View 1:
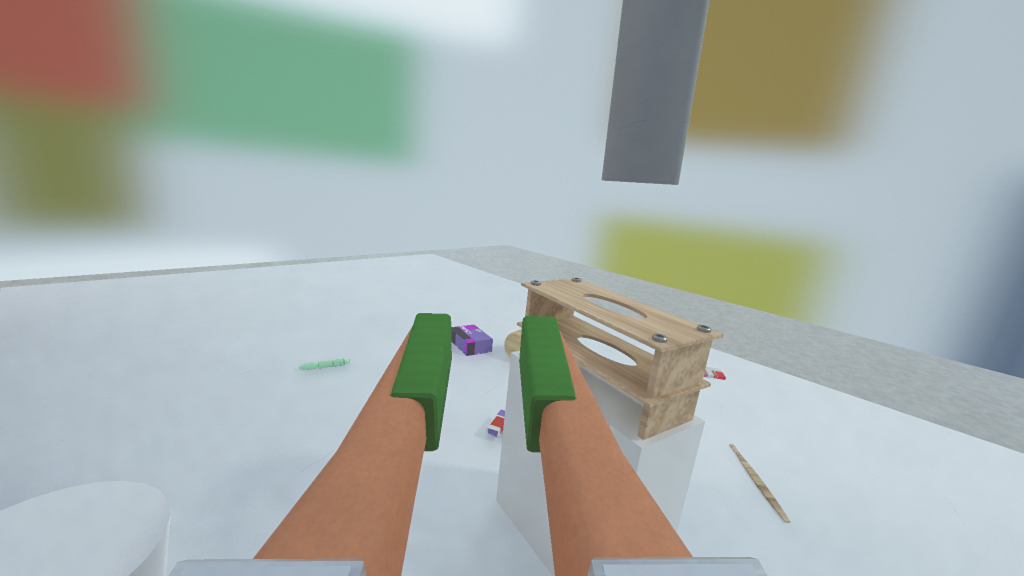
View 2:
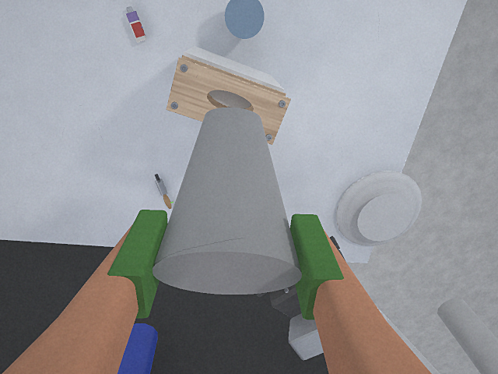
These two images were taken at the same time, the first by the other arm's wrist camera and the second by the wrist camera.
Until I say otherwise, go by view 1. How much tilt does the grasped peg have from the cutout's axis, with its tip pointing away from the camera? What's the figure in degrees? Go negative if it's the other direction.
0.0
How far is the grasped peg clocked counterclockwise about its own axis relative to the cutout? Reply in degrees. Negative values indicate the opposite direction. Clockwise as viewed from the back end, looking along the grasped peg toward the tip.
15.5
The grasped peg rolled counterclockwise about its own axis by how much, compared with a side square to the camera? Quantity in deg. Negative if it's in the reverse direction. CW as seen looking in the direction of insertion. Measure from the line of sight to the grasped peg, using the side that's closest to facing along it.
-24.9
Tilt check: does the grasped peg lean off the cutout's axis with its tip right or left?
right
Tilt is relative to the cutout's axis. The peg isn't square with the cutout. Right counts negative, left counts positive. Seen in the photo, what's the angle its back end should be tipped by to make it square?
-1.8°
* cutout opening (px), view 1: [613, 304]
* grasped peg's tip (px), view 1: [637, 182]
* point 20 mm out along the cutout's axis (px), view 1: [620, 262]
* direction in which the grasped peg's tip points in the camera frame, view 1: [-0.06, 0.96, 0.27]
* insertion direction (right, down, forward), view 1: [-0.09, 0.96, 0.27]
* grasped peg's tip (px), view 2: [233, 118]
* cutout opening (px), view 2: [230, 103]
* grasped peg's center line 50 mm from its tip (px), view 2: [232, 145]
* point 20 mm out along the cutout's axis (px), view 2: [230, 108]
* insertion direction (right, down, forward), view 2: [-0.06, -0.46, 0.88]
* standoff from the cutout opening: 55 mm
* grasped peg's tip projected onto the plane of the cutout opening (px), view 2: [231, 100]
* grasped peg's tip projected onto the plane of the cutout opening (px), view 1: [616, 304]
